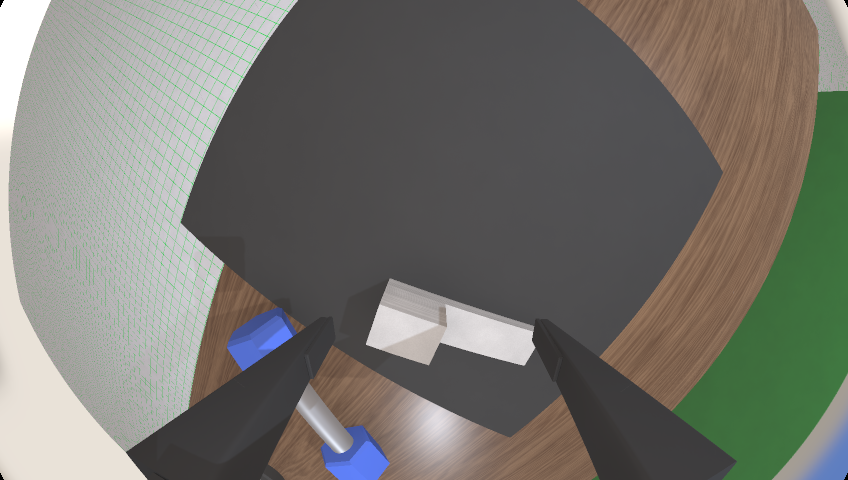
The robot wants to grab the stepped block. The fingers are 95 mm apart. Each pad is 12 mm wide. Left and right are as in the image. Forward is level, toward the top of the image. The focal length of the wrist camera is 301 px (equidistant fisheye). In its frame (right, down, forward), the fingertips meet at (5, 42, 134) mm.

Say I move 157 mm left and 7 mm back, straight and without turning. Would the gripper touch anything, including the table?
No.

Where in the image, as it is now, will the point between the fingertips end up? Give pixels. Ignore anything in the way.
(181, 316)

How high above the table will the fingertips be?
85 mm
